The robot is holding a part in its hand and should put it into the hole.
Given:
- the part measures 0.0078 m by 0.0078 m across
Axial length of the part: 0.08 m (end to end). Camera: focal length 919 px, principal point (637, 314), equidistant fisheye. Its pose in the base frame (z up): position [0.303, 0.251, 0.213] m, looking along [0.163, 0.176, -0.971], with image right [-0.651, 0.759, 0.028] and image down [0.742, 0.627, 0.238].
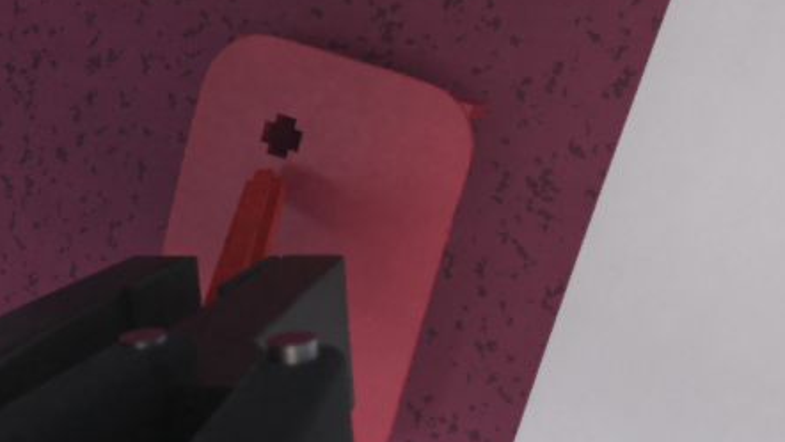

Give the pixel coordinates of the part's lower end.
(266, 187)
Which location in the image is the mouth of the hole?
(281, 136)
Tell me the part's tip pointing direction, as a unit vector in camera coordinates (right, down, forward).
[-0.25, -0.48, 0.84]
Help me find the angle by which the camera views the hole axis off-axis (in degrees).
20.5
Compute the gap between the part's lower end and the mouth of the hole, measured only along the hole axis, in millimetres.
7.2
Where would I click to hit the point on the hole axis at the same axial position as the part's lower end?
(269, 138)
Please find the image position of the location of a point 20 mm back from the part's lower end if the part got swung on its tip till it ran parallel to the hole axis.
(227, 199)
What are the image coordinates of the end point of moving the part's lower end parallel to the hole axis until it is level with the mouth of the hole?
(278, 183)
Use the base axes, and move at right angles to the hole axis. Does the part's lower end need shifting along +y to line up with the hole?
no
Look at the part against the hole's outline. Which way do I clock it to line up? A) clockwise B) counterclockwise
A
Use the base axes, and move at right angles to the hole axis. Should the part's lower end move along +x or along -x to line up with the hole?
-x
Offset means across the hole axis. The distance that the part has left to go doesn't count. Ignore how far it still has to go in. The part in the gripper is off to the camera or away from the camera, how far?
Away from the camera, 2.9 mm.
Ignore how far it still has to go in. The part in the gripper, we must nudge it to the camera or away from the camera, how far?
To the camera, 2.9 mm.
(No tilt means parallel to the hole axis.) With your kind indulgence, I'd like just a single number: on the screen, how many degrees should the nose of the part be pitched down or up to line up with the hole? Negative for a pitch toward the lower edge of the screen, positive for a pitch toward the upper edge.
-17.5°
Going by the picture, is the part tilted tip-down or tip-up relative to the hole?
tip-up
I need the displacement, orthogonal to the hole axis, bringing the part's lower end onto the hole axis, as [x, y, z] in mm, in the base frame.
[-8.3, -5.5, 0.0]
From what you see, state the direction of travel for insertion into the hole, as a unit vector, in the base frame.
[0.00, 0.00, -1.00]
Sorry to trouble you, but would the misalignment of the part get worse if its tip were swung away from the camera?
Yes
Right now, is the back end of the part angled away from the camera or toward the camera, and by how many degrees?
Toward the camera, 10.8 degrees
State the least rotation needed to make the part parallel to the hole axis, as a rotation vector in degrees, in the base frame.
[20, -3, 0]
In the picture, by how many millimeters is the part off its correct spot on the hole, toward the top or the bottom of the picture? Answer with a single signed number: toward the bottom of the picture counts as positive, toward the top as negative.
+9.5 mm
